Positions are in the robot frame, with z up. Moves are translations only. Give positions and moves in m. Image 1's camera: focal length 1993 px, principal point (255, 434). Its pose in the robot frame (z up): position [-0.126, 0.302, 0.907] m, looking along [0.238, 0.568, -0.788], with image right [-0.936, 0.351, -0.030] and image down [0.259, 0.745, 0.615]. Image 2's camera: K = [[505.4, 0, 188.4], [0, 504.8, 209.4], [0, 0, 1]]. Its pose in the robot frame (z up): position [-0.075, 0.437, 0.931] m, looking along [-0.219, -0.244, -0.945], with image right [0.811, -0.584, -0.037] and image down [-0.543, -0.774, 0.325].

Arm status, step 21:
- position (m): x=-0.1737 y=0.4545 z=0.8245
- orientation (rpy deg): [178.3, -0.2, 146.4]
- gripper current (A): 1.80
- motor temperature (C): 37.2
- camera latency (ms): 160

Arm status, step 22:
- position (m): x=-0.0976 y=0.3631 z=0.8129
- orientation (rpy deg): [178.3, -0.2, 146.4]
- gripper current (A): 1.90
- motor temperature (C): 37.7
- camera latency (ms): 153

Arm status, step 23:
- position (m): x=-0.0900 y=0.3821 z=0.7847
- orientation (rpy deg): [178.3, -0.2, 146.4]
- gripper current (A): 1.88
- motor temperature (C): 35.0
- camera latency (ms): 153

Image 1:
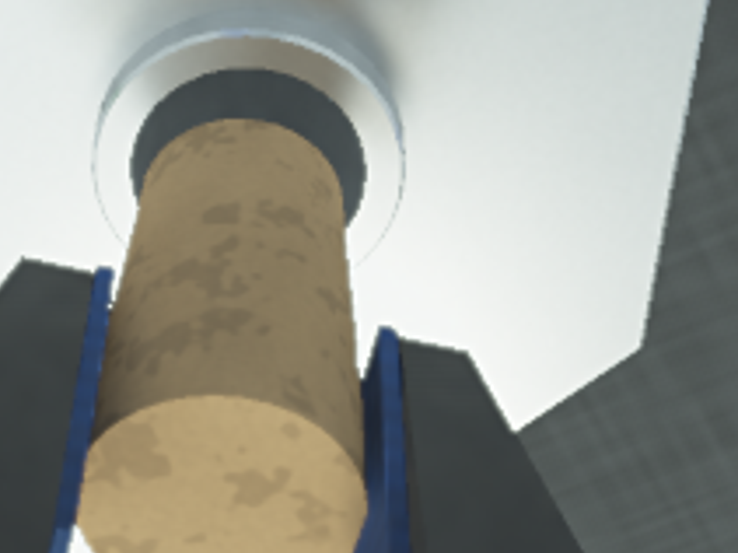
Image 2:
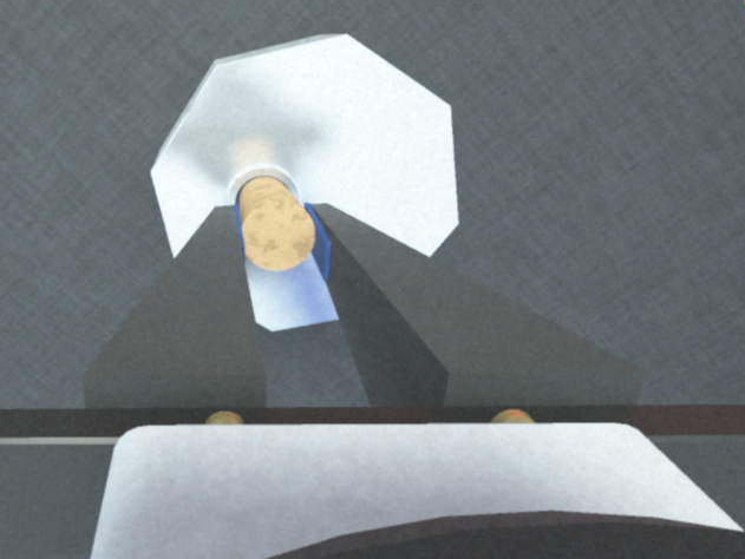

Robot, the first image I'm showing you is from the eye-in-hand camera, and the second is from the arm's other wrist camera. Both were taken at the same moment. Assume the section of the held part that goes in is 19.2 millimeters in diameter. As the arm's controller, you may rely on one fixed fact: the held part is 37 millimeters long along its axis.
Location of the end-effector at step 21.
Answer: x=-0.1737 y=0.4545 z=0.8245

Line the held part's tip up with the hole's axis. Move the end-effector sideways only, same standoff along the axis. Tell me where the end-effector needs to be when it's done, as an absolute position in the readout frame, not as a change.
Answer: x=-0.0910 y=0.3807 z=0.7847

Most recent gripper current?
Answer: 1.88 A
